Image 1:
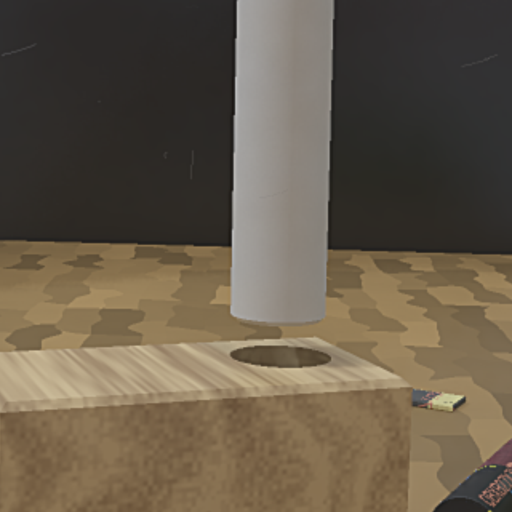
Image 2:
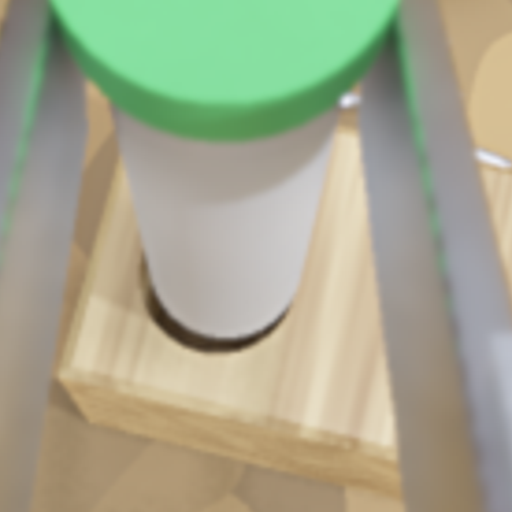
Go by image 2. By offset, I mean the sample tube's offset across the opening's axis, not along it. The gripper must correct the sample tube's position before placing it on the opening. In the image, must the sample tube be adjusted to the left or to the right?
To the left
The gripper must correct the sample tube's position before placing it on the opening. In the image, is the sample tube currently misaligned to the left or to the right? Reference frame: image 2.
To the right
